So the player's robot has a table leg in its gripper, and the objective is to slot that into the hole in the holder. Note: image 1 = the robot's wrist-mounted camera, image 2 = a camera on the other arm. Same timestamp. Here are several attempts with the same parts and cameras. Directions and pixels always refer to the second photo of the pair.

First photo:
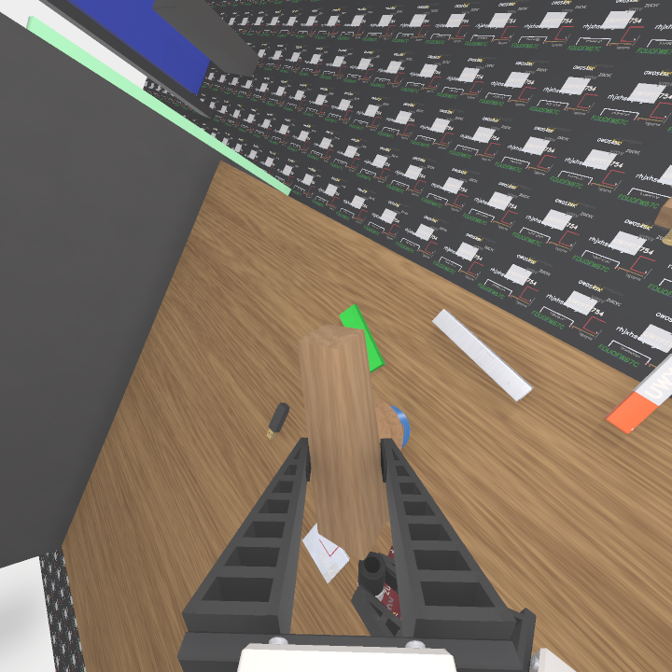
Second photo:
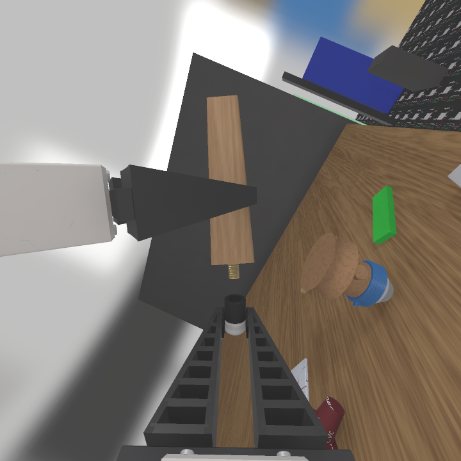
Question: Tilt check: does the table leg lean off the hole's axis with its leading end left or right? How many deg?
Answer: right, 4 deg
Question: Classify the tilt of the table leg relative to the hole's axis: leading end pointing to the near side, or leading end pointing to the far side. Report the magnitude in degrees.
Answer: near side, 5 deg
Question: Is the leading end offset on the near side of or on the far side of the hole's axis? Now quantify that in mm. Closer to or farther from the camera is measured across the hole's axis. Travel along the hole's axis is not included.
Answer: far side, 10.0 mm
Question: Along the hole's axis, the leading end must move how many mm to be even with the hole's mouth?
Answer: 11.3 mm

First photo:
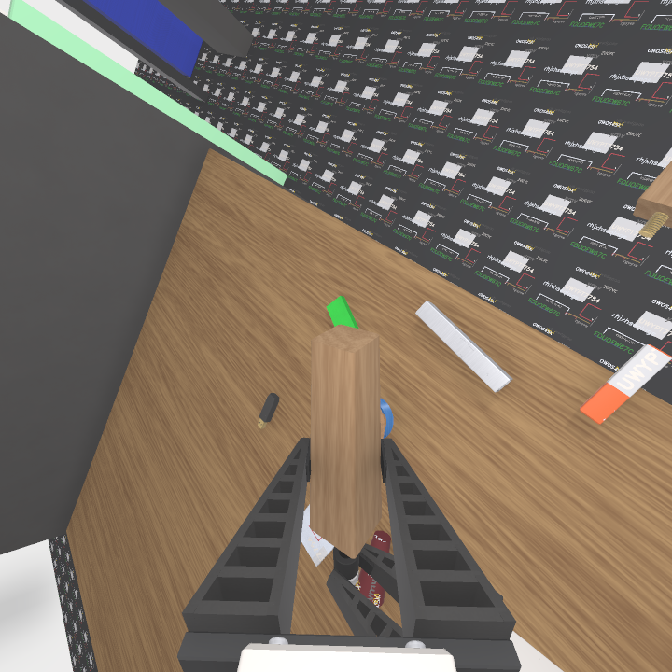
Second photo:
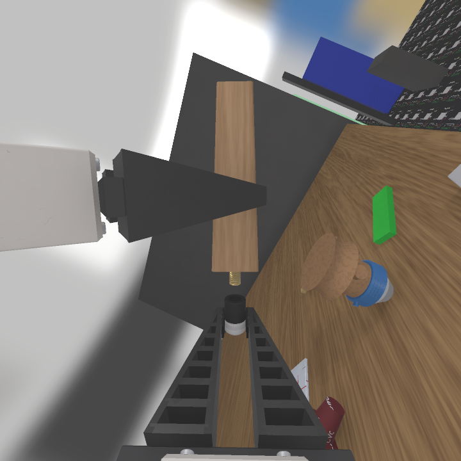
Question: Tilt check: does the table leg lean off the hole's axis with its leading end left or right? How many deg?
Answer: 0 deg
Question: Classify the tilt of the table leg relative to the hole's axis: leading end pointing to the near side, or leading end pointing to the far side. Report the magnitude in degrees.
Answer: 0 deg
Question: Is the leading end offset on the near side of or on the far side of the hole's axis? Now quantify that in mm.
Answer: 0.0 mm
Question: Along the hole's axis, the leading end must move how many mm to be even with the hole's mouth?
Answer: 11.0 mm

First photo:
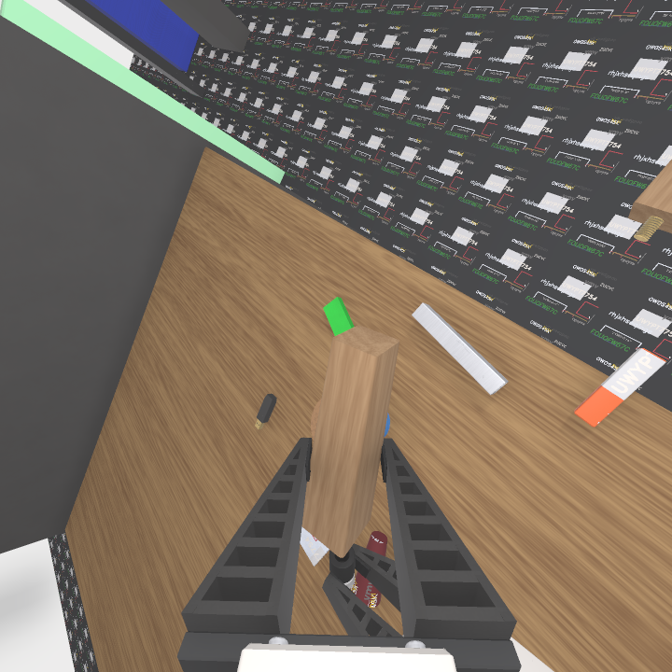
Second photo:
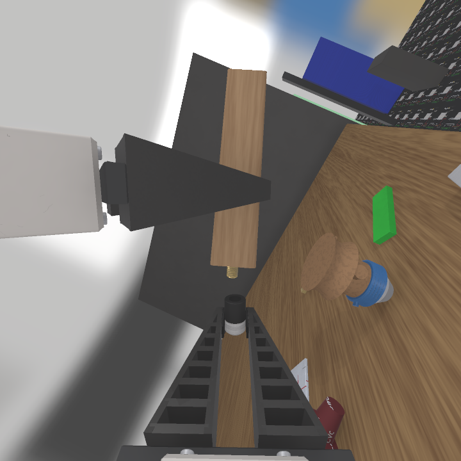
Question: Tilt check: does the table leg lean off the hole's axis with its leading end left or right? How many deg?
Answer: left, 4 deg
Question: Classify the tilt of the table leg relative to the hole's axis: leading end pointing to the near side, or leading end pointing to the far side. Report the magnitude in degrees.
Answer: far side, 6 deg
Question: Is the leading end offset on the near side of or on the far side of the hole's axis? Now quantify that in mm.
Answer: far side, 4.8 mm
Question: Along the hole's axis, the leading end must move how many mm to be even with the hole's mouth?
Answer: 14.6 mm

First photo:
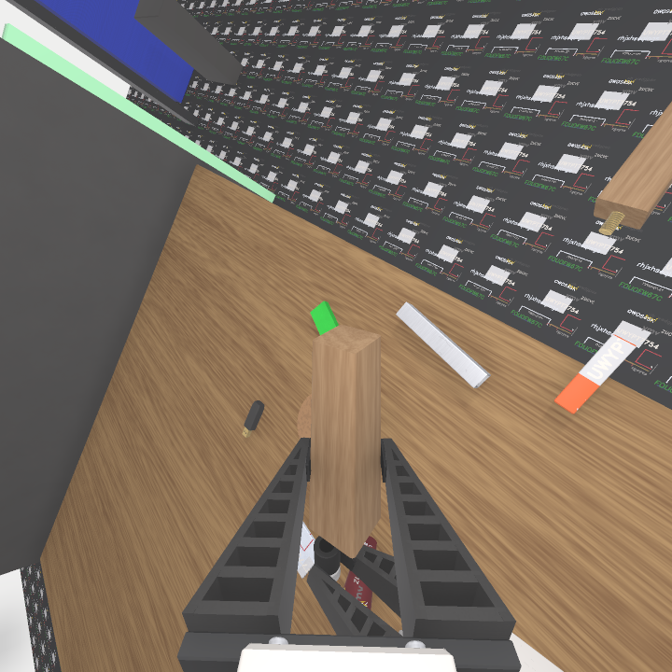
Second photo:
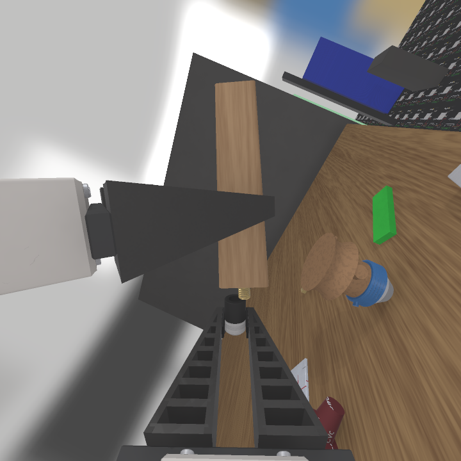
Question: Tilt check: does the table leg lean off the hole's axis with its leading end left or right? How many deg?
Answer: right, 3 deg
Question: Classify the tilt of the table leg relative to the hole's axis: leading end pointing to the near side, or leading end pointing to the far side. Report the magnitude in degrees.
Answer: far side, 2 deg
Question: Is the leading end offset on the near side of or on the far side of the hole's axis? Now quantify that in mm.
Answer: near side, 8.2 mm
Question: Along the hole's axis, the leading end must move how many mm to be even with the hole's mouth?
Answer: 5.3 mm
